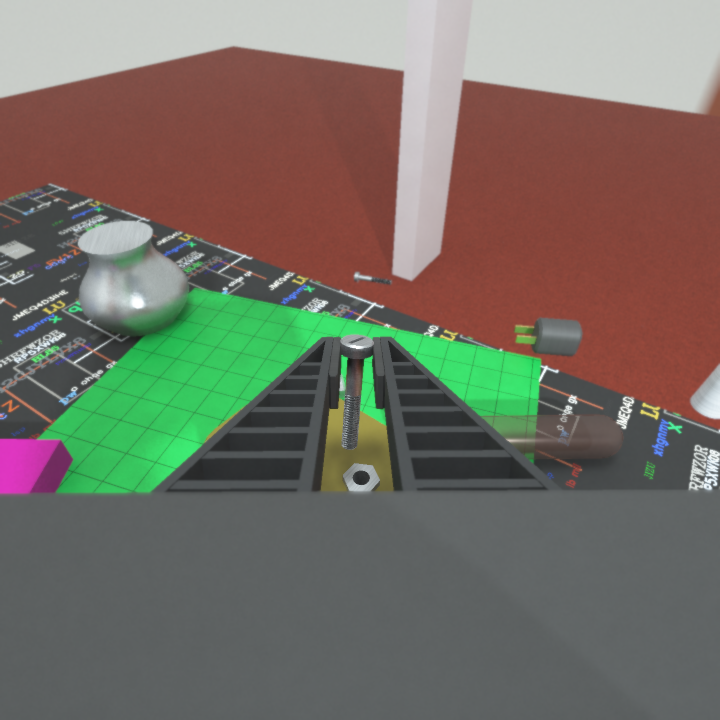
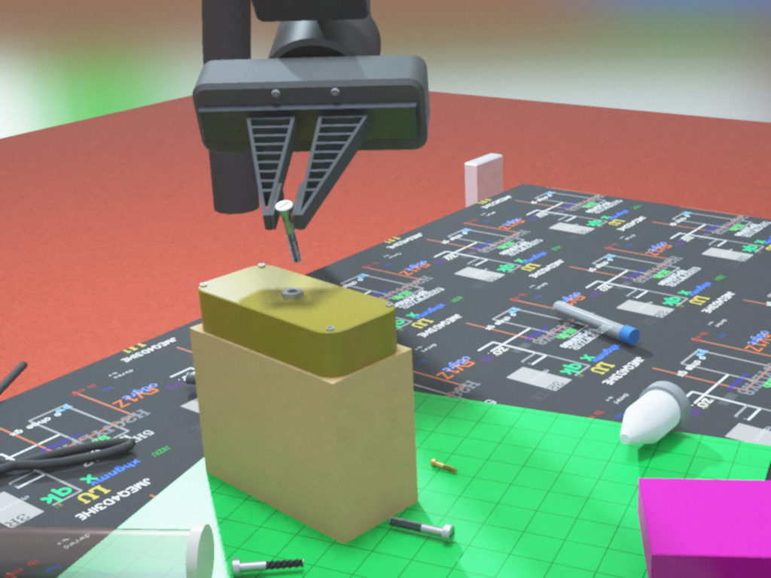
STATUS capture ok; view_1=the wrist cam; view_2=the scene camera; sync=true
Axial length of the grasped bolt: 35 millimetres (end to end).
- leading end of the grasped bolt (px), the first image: (349,445)
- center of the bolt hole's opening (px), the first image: (361,477)
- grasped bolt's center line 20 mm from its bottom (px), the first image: (353,388)
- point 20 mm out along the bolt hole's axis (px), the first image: (361,439)
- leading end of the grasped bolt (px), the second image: (297,260)
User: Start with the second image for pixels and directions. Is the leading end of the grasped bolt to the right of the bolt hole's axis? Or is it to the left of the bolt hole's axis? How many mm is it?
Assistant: 3.8 mm right
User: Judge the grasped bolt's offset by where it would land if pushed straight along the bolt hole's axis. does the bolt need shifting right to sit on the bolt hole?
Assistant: no
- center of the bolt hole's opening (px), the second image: (292,290)
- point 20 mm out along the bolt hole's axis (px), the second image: (289,255)
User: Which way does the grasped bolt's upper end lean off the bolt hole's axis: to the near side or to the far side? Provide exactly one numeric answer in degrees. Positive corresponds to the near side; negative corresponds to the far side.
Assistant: 17
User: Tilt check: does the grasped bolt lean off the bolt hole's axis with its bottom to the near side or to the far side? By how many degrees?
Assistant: 17 degrees to the far side
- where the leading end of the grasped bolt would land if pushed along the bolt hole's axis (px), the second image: (299,290)
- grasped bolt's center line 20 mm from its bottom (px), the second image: (289,229)
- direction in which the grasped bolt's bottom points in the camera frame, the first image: [-0.07, 0.91, 0.40]
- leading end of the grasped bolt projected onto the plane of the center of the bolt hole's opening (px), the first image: (349,478)
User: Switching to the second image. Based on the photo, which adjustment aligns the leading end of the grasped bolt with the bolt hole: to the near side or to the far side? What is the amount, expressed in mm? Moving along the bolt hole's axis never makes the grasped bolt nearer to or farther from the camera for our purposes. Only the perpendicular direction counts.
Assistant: 0.7 mm to the far side
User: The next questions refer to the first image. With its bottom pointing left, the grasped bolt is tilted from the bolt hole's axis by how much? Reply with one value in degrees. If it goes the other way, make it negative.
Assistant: 4
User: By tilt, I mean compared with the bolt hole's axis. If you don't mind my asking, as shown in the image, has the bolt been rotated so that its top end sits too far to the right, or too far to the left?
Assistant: Its top end sits 4° too far to the right.
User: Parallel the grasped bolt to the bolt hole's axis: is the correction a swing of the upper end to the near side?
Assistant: yes
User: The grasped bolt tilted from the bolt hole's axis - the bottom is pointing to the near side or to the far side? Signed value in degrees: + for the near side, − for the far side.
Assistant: 18
